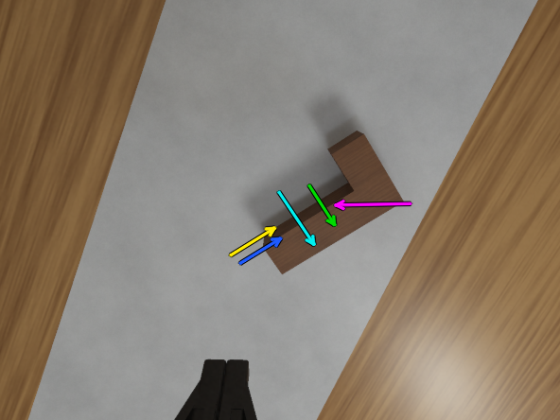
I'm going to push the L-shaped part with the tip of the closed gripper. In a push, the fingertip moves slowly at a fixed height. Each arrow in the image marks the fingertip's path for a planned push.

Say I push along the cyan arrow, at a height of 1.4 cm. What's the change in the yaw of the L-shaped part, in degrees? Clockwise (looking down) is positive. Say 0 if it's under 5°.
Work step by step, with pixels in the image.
The push goes from (279, 192) to (313, 244).
In the image, it goes mostly down.
The center of mass is at (335, 205).
The push's line passes left of the center of mass.
Pushing down, left of the center of mass, turns it counterclockwise.
Answer: -33
